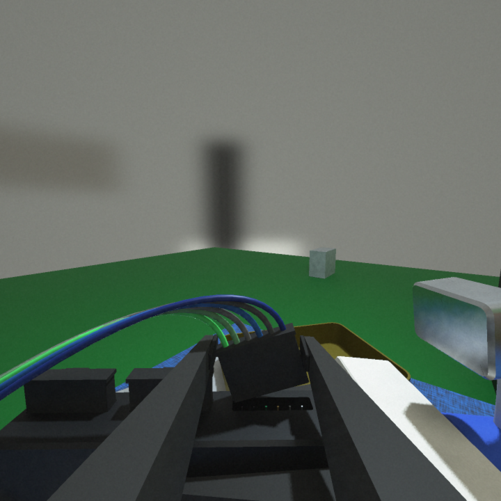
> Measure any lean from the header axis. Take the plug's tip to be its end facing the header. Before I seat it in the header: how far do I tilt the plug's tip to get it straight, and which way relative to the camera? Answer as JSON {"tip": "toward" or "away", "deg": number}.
{"tip": "toward", "deg": 2}
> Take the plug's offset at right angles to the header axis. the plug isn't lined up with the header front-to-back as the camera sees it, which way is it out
back, away from the camera
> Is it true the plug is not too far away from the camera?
No
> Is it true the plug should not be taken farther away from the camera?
Yes
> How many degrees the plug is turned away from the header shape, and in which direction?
2° clockwise
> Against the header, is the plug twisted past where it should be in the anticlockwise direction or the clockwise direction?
clockwise
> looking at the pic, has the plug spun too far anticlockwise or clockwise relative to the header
clockwise
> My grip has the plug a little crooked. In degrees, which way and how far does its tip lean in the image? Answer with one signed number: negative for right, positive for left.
-17°
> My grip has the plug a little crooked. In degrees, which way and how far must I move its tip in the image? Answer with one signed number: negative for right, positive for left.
17°
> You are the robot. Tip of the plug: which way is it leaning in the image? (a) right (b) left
a
